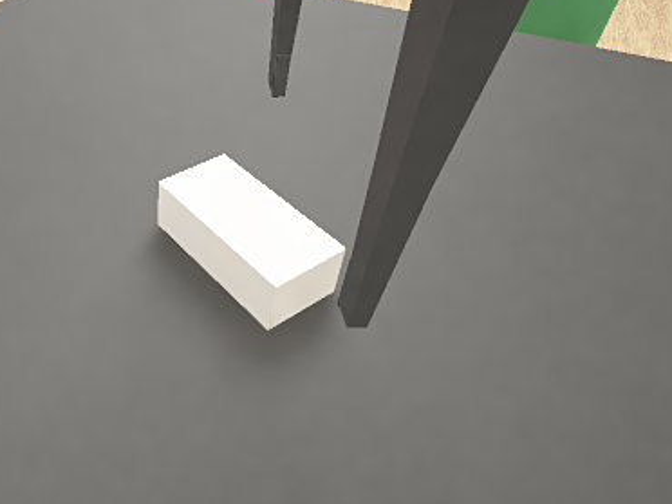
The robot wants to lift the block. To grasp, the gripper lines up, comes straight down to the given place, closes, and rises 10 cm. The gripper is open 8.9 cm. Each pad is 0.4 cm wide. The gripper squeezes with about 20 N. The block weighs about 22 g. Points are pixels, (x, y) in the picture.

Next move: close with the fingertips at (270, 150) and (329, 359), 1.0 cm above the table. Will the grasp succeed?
No.
